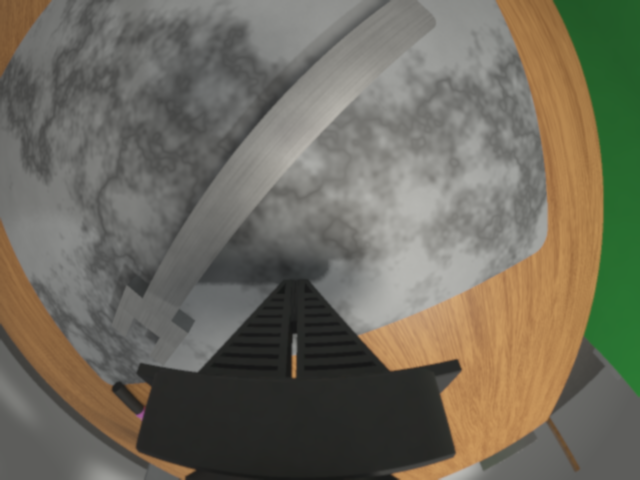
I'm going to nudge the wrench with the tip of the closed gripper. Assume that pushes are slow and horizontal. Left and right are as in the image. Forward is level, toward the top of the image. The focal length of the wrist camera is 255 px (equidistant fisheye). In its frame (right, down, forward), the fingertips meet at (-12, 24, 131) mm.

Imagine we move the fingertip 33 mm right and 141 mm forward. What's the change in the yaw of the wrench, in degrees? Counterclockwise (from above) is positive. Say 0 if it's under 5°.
12

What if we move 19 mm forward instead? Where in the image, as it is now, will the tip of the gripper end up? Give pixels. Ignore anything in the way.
(294, 253)

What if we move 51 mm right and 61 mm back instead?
(377, 359)
